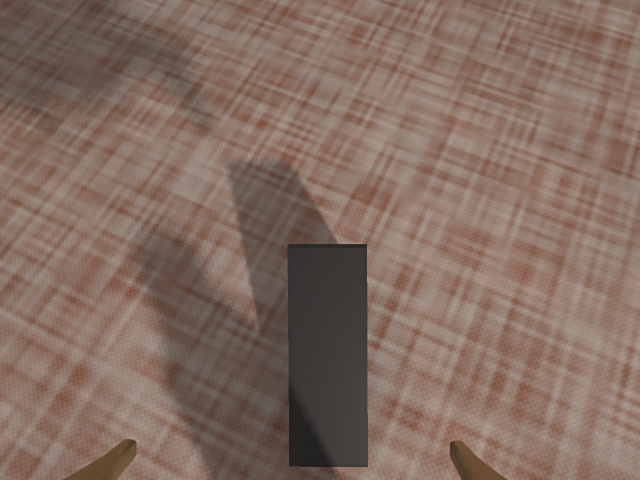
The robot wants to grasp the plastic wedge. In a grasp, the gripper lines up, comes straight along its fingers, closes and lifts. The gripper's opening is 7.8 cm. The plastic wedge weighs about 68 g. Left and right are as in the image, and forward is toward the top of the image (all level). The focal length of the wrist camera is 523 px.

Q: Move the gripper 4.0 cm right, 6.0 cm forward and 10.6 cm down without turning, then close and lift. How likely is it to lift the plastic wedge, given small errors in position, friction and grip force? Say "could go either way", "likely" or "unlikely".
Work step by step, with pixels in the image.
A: Open fingertips: (312, 331) and (475, 331)
Their height above the table: 0.6 cm
Way in: a finger hits the plastic wedge at (307, 350).
Answer: unlikely
